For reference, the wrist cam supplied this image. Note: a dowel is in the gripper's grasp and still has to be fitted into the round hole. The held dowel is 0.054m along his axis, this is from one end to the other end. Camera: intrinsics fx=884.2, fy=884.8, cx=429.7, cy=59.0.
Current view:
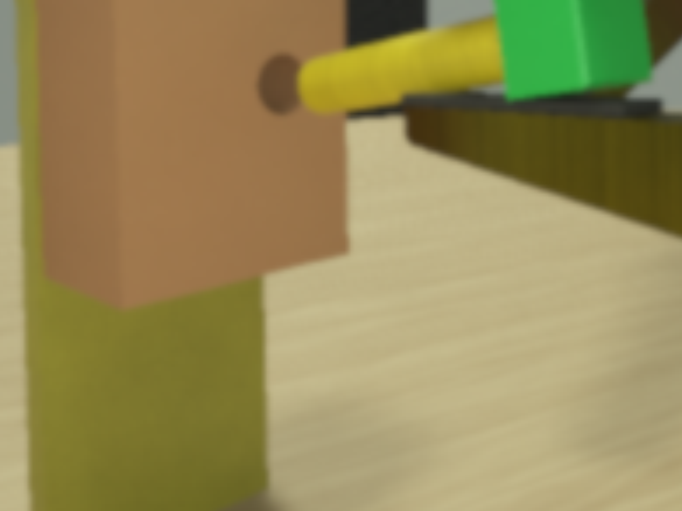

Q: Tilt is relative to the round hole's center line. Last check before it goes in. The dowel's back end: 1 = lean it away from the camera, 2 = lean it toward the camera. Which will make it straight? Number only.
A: 1
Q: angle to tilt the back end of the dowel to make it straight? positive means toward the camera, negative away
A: -3°
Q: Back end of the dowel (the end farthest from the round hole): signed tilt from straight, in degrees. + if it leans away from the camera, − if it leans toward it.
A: -3°
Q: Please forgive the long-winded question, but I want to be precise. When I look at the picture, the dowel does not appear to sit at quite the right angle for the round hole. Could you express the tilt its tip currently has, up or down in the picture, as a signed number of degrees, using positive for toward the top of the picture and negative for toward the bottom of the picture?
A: -8°
